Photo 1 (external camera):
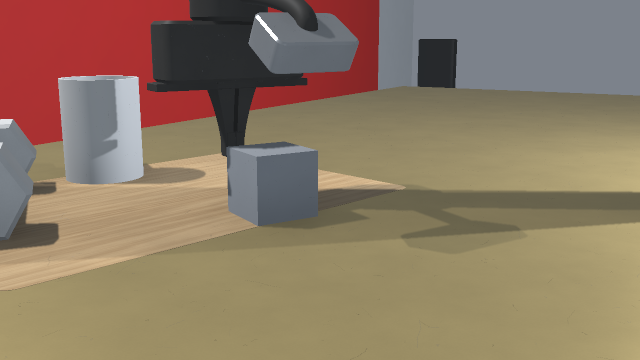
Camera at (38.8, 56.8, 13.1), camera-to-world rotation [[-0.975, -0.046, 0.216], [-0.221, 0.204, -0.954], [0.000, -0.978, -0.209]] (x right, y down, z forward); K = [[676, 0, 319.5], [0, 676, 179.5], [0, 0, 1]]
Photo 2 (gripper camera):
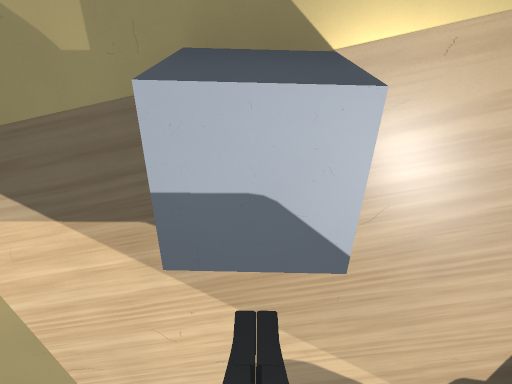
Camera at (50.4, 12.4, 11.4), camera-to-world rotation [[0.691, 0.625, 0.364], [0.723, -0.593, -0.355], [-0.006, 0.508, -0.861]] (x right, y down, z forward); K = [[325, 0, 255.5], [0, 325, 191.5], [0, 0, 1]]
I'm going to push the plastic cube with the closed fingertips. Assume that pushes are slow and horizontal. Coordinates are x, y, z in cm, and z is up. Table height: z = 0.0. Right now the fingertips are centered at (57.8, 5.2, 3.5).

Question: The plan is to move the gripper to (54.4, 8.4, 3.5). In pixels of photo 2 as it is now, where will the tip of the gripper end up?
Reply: (254, 219)

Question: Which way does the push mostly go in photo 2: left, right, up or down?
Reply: up

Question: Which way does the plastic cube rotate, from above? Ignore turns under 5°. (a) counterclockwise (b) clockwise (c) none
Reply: c

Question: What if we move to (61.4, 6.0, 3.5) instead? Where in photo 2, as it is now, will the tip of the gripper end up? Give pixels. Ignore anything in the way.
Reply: (332, 356)

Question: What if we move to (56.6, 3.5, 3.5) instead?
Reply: (200, 328)

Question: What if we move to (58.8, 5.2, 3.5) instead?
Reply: (274, 336)
